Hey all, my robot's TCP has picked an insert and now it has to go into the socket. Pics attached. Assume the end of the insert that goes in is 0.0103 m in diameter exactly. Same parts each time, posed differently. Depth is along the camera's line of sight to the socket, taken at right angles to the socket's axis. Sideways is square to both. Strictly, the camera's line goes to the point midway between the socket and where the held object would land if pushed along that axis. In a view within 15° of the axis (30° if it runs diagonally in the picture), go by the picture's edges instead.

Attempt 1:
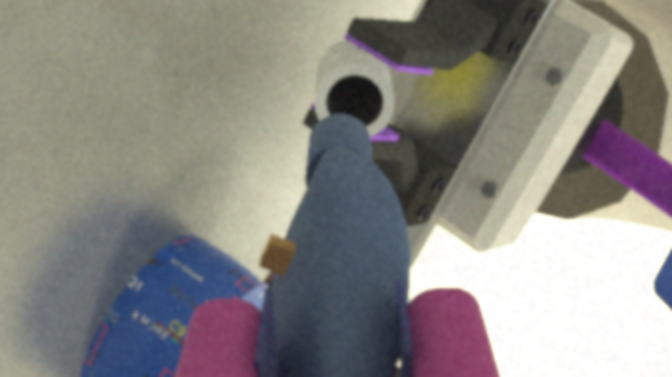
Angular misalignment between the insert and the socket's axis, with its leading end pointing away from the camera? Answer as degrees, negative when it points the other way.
-1

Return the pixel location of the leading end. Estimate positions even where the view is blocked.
(339, 142)

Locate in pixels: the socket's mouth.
(354, 102)

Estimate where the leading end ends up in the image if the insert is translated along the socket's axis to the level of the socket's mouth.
(338, 99)

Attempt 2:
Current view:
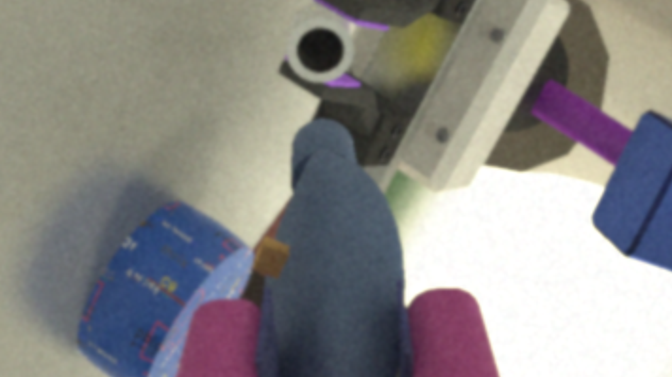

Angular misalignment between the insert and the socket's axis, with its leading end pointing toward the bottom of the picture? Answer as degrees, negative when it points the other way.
0

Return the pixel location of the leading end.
(322, 147)

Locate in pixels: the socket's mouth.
(320, 50)

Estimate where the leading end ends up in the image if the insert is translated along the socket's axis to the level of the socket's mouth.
(321, 59)

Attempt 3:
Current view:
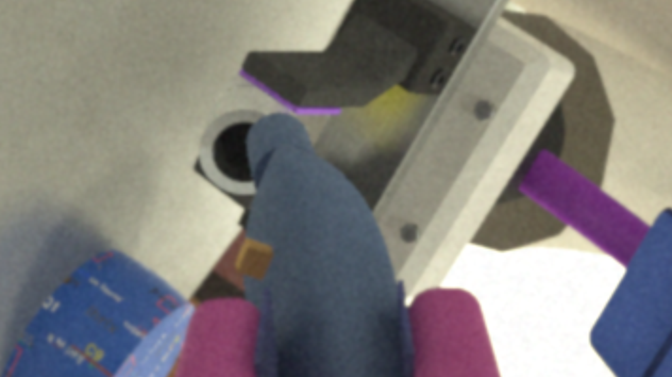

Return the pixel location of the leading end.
(277, 140)

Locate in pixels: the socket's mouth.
(244, 152)

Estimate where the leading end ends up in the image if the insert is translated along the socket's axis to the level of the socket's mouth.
(277, 134)

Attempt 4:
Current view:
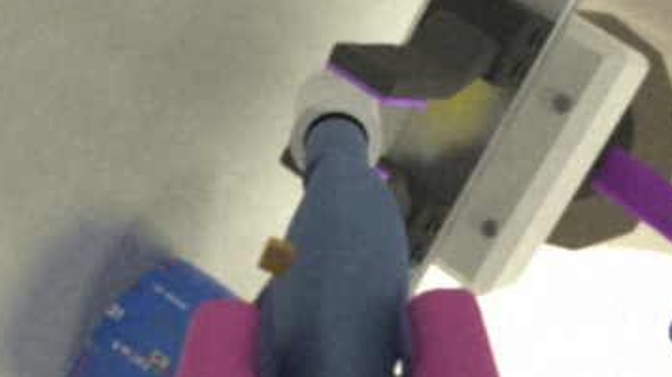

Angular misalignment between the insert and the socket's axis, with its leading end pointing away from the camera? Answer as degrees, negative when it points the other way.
0

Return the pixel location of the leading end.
(336, 147)

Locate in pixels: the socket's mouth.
(336, 142)

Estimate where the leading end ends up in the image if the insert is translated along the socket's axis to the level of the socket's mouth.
(336, 142)

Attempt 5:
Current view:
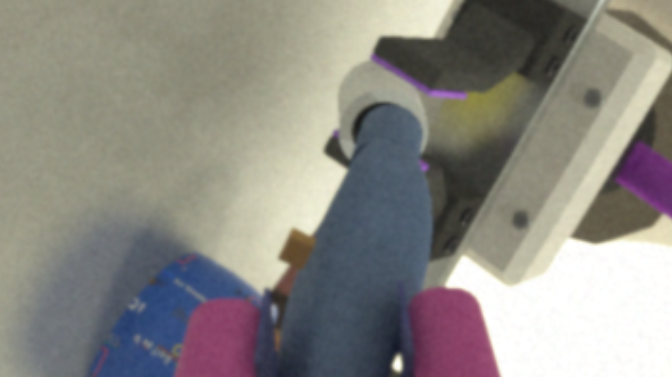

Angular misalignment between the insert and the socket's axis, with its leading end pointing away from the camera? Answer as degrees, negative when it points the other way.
-1

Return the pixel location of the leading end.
(392, 132)

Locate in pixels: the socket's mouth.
(383, 132)

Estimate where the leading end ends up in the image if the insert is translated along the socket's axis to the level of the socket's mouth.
(389, 119)

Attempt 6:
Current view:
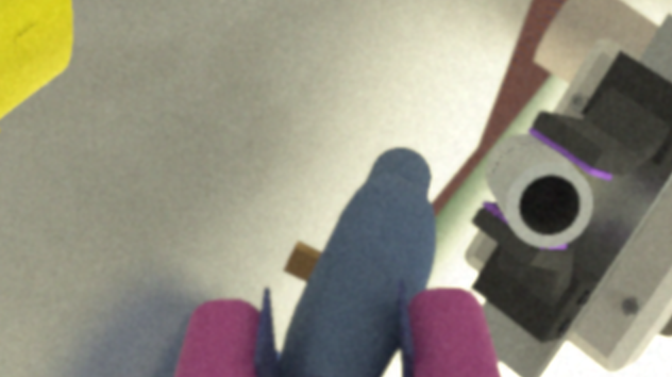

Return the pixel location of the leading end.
(401, 175)

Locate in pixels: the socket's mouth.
(549, 205)

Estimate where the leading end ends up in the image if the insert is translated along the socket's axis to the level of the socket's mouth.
(401, 174)

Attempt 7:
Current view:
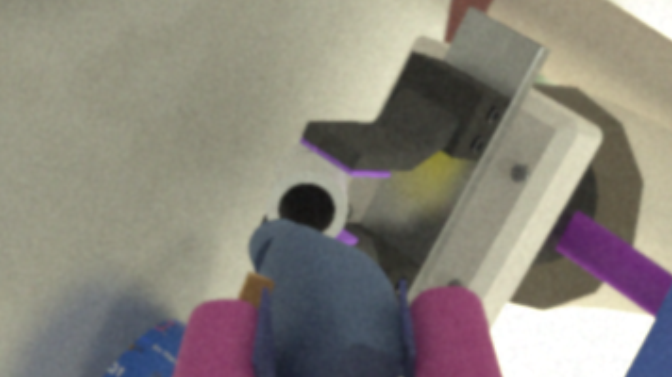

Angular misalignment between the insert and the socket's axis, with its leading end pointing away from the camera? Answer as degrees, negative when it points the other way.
12

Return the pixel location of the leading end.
(277, 247)

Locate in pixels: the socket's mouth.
(306, 210)

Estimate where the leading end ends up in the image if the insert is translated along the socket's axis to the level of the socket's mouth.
(284, 210)
